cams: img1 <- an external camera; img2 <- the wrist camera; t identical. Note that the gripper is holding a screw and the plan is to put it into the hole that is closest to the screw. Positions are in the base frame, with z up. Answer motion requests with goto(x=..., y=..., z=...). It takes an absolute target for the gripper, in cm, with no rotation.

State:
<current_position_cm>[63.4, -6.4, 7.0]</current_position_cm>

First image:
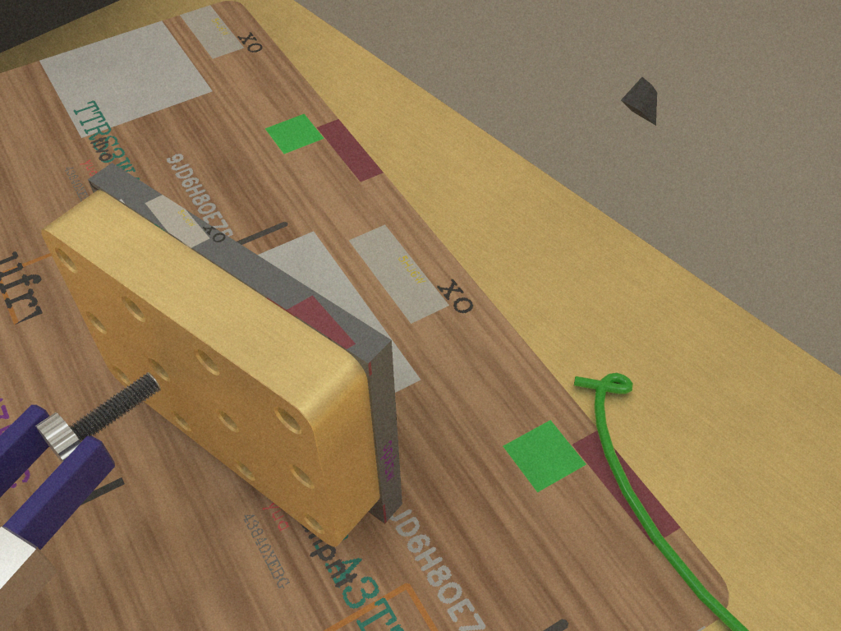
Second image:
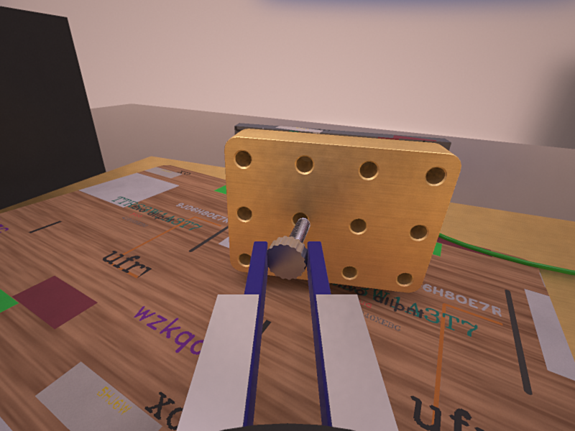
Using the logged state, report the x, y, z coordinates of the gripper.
[63.4, -6.4, 7.0]
